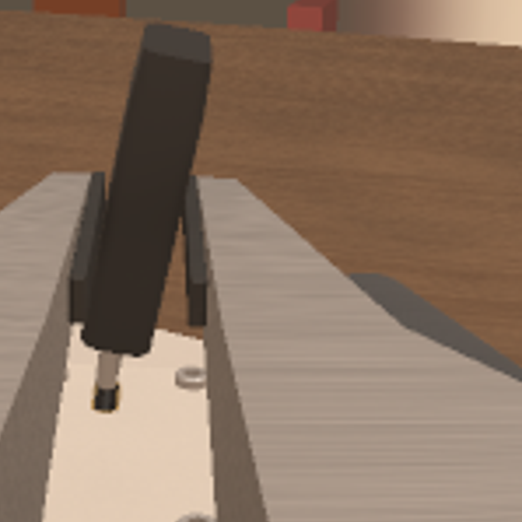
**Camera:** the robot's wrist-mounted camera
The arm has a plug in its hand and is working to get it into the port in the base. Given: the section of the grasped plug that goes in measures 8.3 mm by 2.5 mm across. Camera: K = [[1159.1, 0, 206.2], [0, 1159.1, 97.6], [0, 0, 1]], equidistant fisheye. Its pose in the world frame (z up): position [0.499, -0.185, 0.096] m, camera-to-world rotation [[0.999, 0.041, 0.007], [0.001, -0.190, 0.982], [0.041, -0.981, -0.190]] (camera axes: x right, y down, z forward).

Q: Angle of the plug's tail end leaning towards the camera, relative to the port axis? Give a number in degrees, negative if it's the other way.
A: +6
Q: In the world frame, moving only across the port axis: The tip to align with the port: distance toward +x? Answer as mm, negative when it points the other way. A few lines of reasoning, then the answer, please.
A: Move to the right ≈ 0.0 mm, along [1.00, 0.08, 0.00]
Move further from the camera ≈ -0.9 mm, along [-0.08, 1.00, 0.00]
x: 0.0 × 1.0 + -0.9 × -0.08 = 0.1 mm
=> +0.1
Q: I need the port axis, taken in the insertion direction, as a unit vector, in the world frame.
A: [0.00, 0.00, -1.00]
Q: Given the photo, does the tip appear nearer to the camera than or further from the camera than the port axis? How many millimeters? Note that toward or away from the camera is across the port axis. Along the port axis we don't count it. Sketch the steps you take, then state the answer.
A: Tip at (106, 373), port at (106, 396)
Gap along the axis ≈ 2.7 mm
Pushed straight in, it lands at (106, 393)
Its miss has a component of 3.2 px further from the camera
Scale that way ≈ 3.53 px/mm
Offset = 3.2 / 3.53 = 0.9 mm
=> 0.9 mm further
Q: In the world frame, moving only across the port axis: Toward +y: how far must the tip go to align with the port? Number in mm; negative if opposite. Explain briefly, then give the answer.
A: Move to the right ≈ 0.0 mm, along [1.00, 0.08, 0.00]
Move further from the camera ≈ -0.9 mm, along [-0.08, 1.00, 0.00]
y: 0.0 × 0.08 + -0.9 × 1.0 = -0.9 mm
=> -0.9
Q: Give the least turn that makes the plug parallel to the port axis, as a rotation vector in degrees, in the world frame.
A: [-5, -10, 0]
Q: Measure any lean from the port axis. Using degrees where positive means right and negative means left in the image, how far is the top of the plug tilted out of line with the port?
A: 10°
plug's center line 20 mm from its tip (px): (137, 226)
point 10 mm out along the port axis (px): (107, 321)
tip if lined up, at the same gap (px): (106, 376)
